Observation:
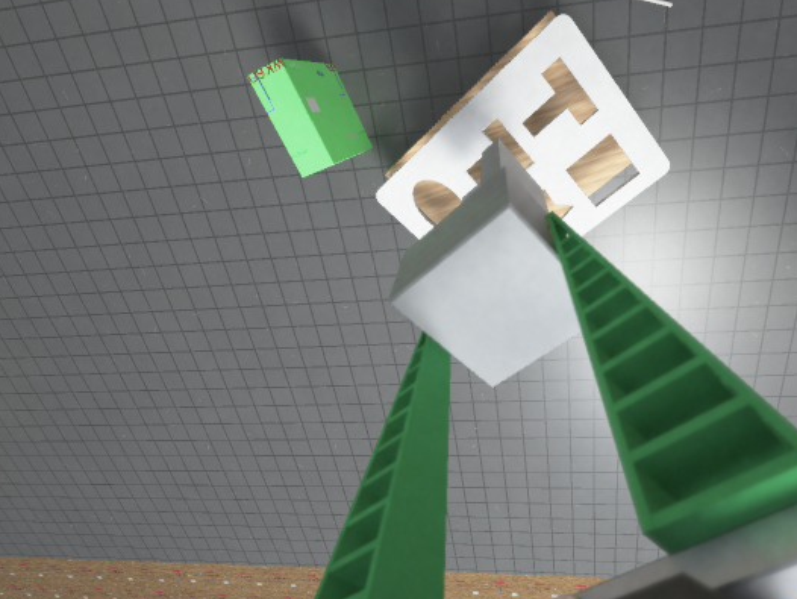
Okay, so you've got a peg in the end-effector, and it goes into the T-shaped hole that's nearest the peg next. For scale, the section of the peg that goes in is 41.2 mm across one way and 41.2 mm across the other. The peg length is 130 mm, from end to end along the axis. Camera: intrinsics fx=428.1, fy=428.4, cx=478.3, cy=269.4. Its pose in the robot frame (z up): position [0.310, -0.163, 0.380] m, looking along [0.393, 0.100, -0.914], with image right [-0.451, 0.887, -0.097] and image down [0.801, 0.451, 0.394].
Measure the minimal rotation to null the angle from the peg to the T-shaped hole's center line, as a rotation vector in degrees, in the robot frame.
[-1, -2, 0]
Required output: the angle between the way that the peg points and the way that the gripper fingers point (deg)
2
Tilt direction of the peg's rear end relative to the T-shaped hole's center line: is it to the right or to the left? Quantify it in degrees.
2° left
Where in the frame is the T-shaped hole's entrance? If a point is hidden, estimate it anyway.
(494, 160)
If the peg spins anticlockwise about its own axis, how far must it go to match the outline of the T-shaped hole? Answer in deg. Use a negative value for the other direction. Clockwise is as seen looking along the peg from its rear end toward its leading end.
0
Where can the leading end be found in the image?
(494, 184)
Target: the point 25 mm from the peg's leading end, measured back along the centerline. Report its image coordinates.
(495, 199)
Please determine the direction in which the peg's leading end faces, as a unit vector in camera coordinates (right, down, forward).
[0.02, -0.52, 0.86]
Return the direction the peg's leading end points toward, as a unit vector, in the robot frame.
[-0.08, -0.13, -0.99]
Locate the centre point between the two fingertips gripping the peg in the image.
(496, 267)
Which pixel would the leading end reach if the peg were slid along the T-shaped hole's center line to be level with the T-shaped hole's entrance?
(491, 162)
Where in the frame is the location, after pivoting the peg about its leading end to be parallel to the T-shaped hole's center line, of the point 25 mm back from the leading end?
(496, 199)
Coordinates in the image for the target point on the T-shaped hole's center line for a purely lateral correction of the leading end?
(497, 182)
